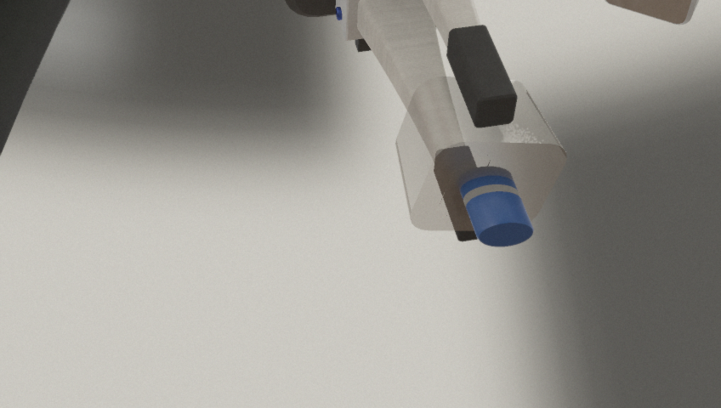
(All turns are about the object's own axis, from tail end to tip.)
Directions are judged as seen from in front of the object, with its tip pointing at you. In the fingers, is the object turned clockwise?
yes
